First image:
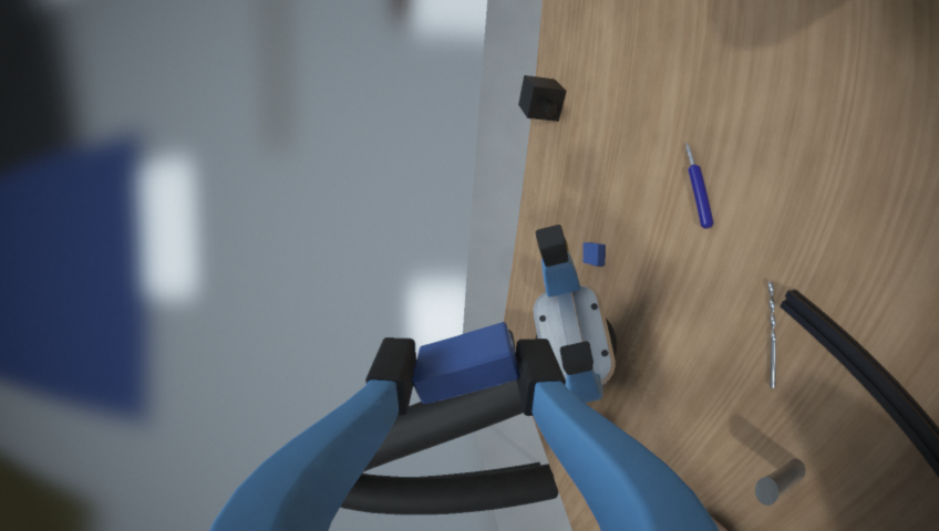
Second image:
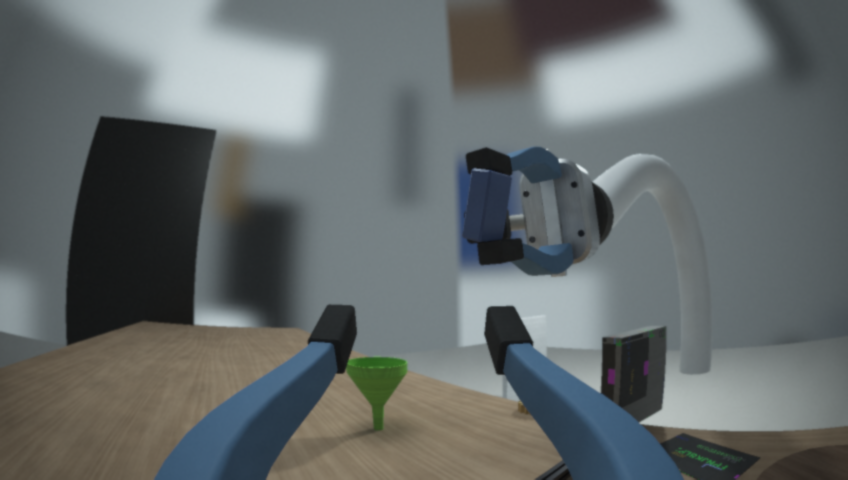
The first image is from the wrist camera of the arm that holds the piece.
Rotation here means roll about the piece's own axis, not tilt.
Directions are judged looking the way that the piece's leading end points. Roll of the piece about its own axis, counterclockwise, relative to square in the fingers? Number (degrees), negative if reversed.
19
